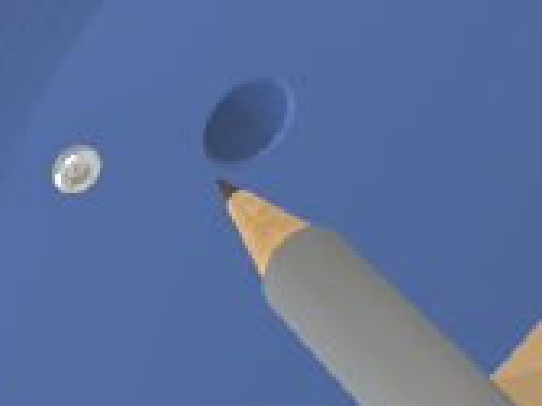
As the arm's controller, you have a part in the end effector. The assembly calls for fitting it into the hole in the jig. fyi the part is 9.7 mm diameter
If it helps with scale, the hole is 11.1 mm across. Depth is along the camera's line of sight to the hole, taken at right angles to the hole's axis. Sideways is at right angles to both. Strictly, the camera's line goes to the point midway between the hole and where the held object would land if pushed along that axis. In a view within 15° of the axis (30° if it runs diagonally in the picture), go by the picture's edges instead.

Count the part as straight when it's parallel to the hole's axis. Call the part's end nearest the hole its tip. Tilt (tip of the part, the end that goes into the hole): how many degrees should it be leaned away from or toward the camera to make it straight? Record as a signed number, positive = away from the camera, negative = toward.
-10°
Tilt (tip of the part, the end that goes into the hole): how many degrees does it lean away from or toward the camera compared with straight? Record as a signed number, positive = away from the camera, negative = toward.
10°
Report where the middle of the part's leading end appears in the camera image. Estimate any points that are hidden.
(219, 182)
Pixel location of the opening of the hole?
(249, 123)
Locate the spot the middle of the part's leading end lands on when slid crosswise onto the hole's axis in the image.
(271, 146)
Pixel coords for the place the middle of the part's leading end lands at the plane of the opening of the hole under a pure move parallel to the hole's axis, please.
(198, 158)
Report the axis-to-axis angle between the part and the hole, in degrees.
10°
